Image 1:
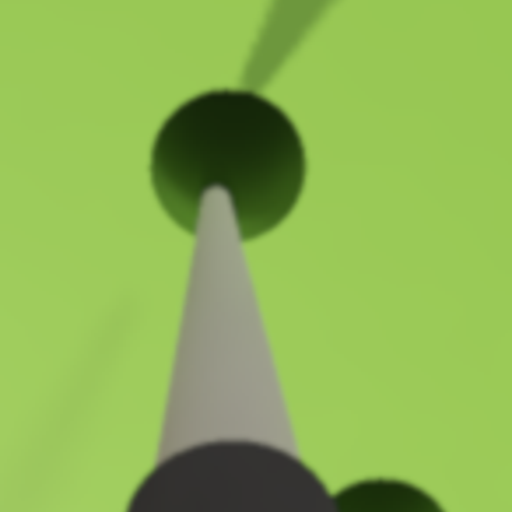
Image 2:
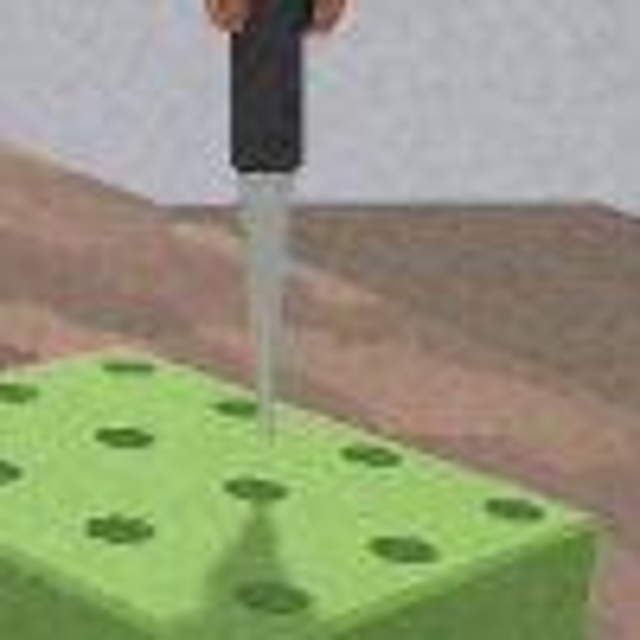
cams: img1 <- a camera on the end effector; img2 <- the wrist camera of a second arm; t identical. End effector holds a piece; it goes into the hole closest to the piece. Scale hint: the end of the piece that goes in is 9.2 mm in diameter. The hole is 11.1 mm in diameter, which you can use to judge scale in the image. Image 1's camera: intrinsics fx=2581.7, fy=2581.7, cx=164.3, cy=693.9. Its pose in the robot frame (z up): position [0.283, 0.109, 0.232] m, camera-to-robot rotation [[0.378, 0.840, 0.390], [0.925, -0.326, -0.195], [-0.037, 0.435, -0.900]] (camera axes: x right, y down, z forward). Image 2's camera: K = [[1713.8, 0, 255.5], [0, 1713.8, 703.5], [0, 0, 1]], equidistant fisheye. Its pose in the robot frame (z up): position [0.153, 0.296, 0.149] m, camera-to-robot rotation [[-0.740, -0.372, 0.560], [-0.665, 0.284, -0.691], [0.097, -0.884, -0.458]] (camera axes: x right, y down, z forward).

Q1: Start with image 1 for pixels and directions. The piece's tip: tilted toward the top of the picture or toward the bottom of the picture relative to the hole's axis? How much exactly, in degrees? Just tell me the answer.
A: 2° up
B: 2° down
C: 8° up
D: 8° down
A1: C

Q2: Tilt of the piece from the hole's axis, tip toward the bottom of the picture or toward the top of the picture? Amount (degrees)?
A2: up, 8°

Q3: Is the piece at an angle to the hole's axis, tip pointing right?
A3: no

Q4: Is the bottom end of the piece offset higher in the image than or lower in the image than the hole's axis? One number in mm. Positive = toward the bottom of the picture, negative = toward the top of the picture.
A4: 0.0
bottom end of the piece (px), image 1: (215, 200)
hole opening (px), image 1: (228, 167)
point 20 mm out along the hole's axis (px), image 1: (223, 245)
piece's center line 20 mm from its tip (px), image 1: (221, 329)
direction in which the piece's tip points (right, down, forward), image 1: [0.00, -0.55, 0.83]
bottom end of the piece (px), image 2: (264, 438)
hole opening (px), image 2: (255, 489)
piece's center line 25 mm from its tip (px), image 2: (265, 288)
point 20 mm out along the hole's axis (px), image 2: (267, 375)
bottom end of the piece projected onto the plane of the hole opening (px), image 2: (259, 489)
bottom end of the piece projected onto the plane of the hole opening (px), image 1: (218, 167)
